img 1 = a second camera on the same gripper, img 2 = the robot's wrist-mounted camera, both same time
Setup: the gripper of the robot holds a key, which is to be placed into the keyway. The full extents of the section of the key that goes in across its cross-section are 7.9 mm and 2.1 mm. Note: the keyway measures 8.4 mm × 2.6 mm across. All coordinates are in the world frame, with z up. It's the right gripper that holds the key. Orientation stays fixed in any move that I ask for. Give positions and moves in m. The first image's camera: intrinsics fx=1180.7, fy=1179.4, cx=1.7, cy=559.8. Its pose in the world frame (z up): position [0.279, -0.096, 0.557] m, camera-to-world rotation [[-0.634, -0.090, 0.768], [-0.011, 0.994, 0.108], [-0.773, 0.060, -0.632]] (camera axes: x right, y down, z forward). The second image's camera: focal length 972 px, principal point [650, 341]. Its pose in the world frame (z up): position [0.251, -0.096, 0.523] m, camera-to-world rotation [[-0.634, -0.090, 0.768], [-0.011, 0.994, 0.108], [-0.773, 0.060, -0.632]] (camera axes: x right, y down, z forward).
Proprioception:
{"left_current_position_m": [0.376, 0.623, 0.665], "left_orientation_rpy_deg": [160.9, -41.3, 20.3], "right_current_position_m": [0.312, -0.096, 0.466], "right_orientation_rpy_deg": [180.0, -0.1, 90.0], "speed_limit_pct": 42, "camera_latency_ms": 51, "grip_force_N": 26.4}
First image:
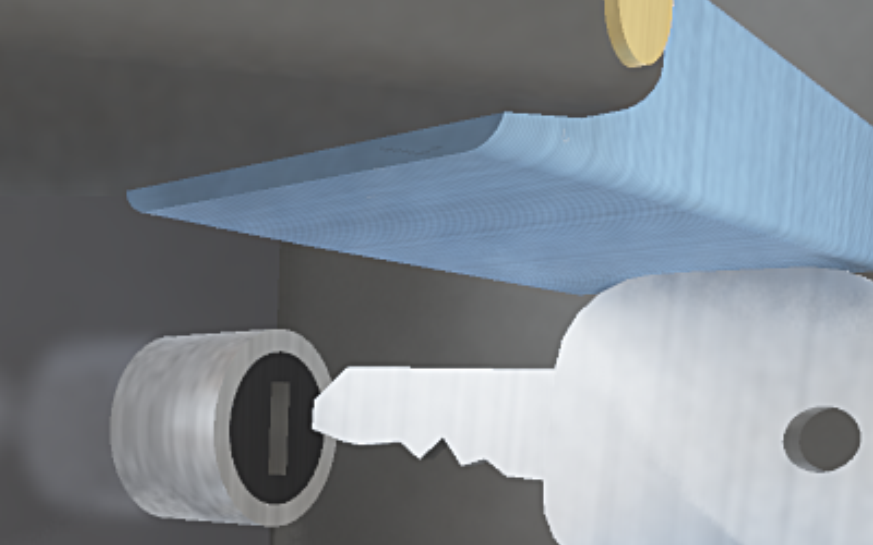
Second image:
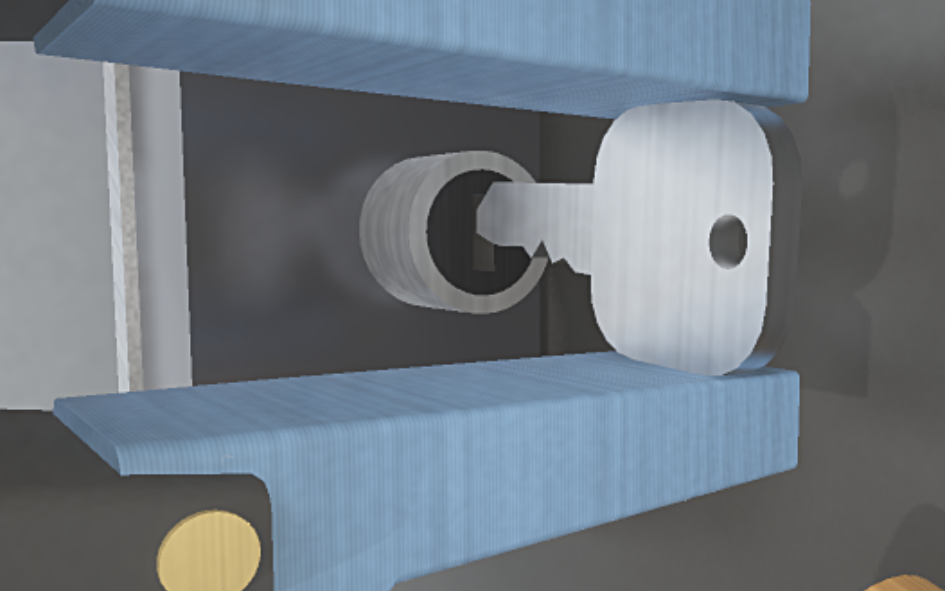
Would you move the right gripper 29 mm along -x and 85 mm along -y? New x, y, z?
[0.283, -0.181, 0.466]
